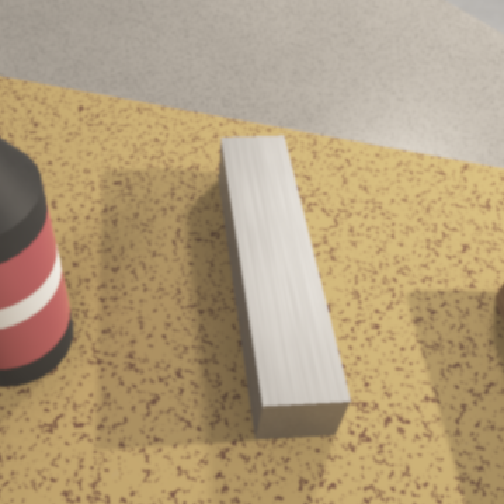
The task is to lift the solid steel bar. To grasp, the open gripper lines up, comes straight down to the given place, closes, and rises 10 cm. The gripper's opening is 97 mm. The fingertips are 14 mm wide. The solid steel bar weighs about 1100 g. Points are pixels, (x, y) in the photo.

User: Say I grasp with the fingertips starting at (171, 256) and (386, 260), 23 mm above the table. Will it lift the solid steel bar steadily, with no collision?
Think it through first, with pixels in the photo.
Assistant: Way in: clear.
The fingers overlap it by 7 mm from their tips.
Width at the pads: 33 mm
Once gripped, the pads press on it head-on.
Weight: about 1100 g
Center of mass: (271, 268), 2 mm horizontally from the middle of where it's gripped
The pads can hold that.
Answer: Yes.
